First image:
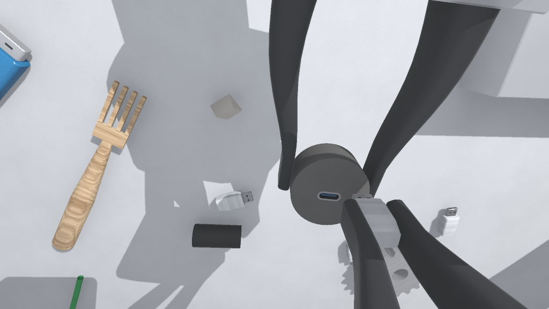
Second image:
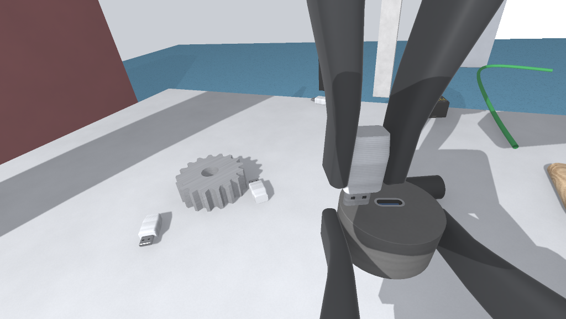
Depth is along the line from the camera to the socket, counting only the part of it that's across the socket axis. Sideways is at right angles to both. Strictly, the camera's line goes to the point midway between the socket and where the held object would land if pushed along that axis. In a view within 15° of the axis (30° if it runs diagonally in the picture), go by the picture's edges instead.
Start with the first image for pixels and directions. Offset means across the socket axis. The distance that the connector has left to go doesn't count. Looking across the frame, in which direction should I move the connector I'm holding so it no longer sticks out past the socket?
To the left.

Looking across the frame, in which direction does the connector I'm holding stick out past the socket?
To the right.

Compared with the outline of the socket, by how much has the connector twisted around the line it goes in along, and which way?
Anticlockwise, 6°.

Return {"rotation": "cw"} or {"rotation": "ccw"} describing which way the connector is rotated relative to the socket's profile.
{"rotation": "ccw"}

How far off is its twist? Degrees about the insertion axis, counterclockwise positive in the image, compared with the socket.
+6
